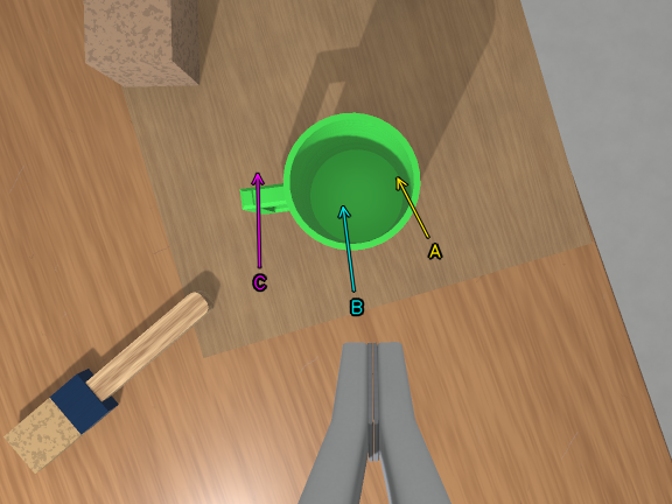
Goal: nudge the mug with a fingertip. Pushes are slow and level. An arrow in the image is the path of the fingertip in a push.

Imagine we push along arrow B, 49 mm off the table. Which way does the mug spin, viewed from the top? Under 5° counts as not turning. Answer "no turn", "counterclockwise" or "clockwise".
no turn
